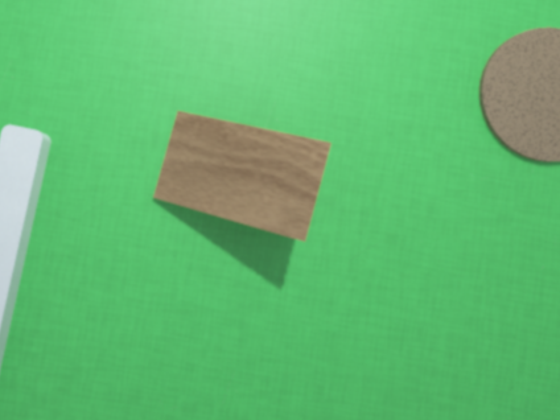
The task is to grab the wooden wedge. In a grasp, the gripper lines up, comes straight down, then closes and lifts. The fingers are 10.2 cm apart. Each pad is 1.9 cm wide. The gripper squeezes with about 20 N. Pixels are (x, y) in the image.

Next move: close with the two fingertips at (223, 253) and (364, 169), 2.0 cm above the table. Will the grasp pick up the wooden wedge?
No.
